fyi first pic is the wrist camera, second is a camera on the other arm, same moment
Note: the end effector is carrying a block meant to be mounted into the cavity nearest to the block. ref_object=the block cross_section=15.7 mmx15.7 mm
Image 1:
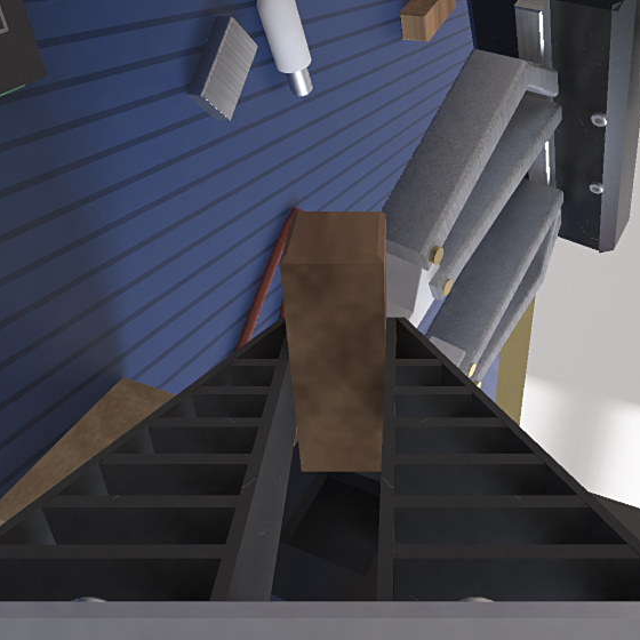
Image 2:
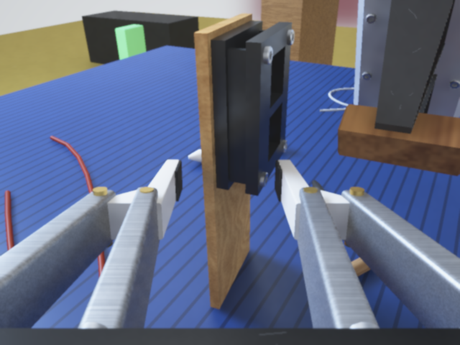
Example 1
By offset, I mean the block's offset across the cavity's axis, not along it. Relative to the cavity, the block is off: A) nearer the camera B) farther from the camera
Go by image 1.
A
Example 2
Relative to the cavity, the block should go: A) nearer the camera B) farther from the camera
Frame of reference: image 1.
B
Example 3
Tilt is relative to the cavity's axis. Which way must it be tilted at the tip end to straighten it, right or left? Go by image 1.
right
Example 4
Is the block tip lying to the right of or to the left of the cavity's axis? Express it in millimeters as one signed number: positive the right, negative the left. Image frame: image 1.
3
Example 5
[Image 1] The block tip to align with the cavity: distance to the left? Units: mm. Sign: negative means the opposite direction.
3
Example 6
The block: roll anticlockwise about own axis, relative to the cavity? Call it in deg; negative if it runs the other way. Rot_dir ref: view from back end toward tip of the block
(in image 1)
23
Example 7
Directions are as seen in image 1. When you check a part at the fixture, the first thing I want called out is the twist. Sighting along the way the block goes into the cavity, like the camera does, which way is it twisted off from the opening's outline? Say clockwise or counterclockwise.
counterclockwise
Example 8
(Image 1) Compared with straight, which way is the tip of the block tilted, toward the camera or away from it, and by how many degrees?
Toward the camera, 4°
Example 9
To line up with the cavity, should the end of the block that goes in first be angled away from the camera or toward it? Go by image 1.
away
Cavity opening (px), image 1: (343, 514)
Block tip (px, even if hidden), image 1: (347, 441)
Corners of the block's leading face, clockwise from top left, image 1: (315, 415), (383, 415), (381, 470), (307, 470)
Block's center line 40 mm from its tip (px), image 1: (337, 271)
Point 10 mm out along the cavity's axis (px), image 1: (338, 487)
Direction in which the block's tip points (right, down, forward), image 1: [0.00, 0.87, 0.50]
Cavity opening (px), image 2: (275, 131)
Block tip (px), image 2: (341, 129)
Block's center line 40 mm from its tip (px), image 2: (445, 145)
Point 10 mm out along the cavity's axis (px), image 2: (296, 134)
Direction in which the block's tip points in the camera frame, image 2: [-0.89, -0.20, 0.41]
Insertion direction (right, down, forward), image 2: [-0.93, -0.17, 0.33]
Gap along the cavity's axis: 29 mm
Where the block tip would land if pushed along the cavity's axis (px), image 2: (276, 121)
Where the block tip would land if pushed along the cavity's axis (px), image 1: (359, 527)
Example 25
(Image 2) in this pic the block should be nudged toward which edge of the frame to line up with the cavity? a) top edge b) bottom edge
b
